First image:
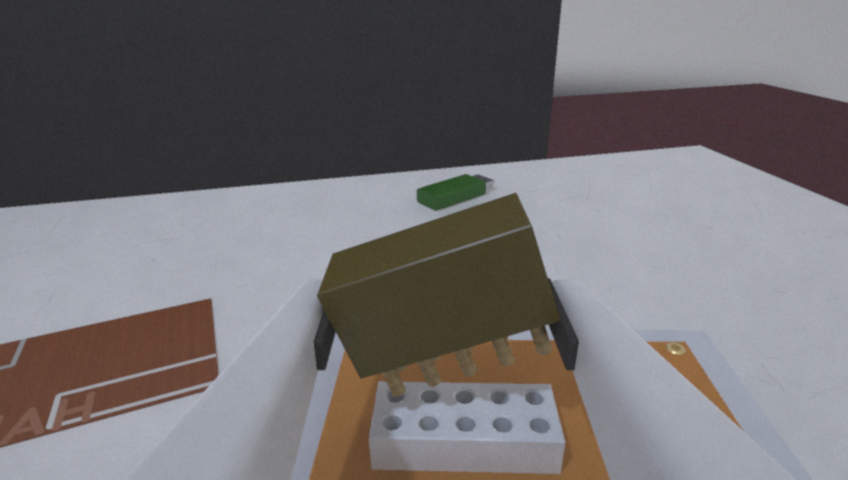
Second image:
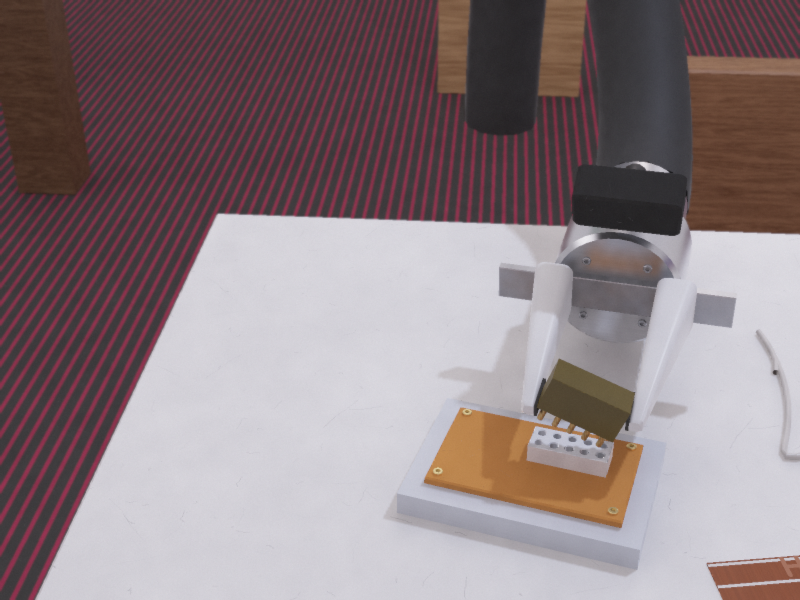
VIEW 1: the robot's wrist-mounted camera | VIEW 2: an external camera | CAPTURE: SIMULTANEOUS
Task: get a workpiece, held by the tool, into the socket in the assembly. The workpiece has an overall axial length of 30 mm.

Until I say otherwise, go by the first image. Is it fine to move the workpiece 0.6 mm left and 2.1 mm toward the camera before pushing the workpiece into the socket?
Not yet. Swing the workpiece's rear end 19° right, pivoting on its bottom. Twist it 2° clockwise, as seen from its rear end. Then make that move, and slide it straight in.
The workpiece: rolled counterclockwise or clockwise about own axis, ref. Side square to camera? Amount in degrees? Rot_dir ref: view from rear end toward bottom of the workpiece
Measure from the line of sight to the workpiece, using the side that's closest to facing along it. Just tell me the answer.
Clockwise, 10°
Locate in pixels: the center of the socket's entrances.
[464, 408]
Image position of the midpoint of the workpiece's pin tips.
[468, 359]
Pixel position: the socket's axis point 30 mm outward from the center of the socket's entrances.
[467, 296]
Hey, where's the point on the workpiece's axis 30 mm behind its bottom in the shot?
[421, 241]
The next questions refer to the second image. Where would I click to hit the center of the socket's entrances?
[570, 443]
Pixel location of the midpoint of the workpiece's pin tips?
[570, 426]
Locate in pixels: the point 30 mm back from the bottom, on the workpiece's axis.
[594, 385]
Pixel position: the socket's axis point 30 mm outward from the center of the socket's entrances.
[575, 396]
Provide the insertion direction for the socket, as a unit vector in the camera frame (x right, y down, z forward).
[0.01, 0.85, 0.53]
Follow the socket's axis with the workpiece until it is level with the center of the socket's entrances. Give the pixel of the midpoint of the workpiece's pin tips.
[568, 445]
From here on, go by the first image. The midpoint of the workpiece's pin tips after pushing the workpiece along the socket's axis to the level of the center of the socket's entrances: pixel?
[467, 401]
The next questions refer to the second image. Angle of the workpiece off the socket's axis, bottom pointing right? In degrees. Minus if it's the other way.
-19
